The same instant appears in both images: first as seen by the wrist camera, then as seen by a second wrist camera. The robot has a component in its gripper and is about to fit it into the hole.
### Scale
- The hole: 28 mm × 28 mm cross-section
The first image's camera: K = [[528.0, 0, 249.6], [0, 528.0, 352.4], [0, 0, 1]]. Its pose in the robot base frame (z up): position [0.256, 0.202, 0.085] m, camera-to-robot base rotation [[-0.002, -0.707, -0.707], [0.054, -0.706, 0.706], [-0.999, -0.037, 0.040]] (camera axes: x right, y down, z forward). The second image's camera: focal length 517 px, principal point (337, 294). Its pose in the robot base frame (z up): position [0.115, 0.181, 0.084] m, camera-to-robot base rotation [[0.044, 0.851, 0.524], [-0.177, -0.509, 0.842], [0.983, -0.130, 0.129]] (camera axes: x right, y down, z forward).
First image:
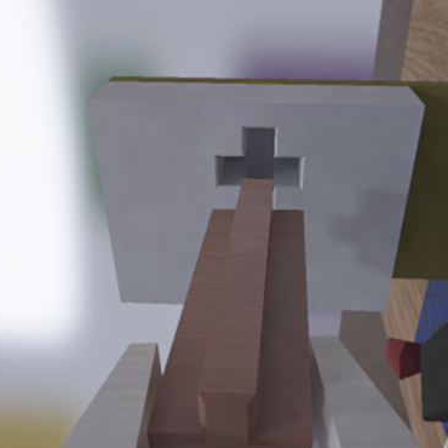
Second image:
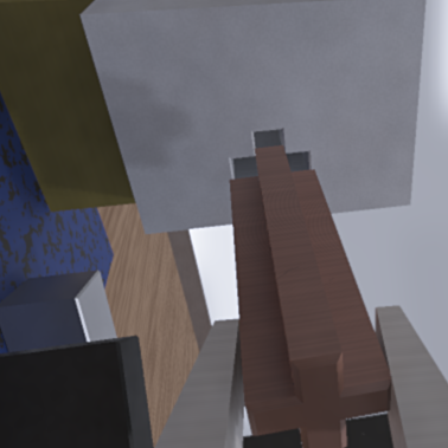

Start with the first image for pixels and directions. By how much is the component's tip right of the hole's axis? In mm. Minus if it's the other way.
1.4

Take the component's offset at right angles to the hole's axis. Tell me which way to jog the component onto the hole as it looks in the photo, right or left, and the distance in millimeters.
Left, 1.4 millimeters

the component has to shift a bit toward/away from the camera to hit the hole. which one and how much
toward, 5.9 mm

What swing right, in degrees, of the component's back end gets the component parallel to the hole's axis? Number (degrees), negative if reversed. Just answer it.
1
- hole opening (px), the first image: (259, 172)
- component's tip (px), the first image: (258, 221)
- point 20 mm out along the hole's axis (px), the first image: (256, 195)
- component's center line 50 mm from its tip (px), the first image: (246, 312)
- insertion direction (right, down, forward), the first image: [0.05, -0.61, 0.79]
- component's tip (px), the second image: (273, 185)
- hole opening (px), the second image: (271, 168)
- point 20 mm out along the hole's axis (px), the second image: (276, 193)
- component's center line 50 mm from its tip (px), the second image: (293, 275)
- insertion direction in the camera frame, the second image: [-0.18, -0.61, 0.77]
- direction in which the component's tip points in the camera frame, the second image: [-0.19, -0.61, 0.77]
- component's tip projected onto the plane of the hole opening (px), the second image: (267, 153)
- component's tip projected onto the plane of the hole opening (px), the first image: (261, 190)
